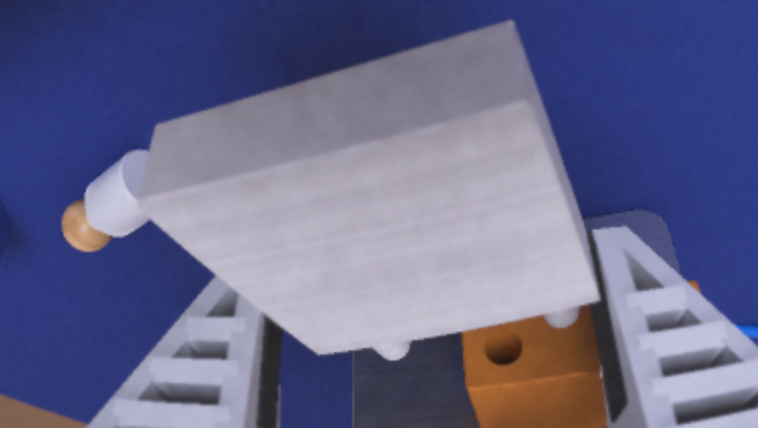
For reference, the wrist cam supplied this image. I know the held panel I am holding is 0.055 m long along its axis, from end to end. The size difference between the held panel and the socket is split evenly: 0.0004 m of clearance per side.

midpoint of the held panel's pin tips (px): (477, 331)
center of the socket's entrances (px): (587, 335)
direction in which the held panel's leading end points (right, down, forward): [0.35, 0.68, 0.64]
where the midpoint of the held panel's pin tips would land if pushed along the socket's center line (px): (479, 342)

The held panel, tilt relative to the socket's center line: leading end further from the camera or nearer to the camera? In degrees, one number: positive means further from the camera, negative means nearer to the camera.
1.1

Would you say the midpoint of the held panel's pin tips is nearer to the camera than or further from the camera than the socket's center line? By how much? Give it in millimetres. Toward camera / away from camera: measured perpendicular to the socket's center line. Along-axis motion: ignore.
further, 0.5 mm

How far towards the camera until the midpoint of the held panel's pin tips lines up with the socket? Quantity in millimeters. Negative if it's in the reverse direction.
0.5

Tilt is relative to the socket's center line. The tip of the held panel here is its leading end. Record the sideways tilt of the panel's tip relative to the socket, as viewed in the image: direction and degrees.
Right, 10.5°

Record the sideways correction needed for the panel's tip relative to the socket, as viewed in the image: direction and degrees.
Left, 10.5°
